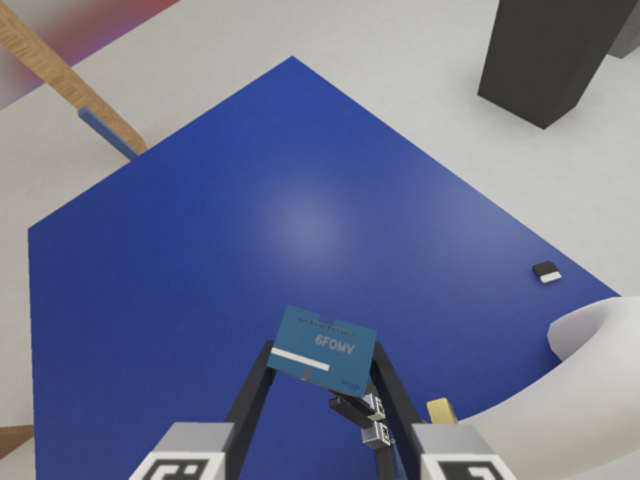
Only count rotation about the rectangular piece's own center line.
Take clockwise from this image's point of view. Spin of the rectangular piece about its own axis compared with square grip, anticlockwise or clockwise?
Clockwise
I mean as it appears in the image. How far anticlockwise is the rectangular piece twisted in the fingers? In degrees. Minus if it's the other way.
-16
